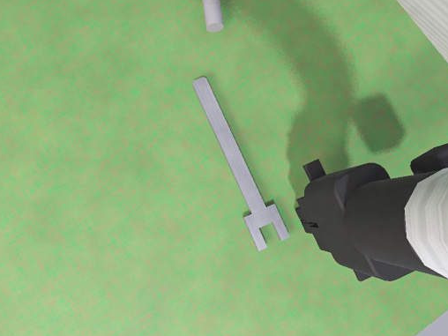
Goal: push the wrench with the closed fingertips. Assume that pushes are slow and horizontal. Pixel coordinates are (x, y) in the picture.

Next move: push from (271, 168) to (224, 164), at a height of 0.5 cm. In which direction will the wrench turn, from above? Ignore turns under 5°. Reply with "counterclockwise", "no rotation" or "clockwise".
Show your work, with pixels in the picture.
In the picture, it goes mostly left.
The center of mass is at (238, 166).
The push's line passes through the center of mass.
Pushing left, through the center of mass, slides it with almost no turn.
Answer: no rotation
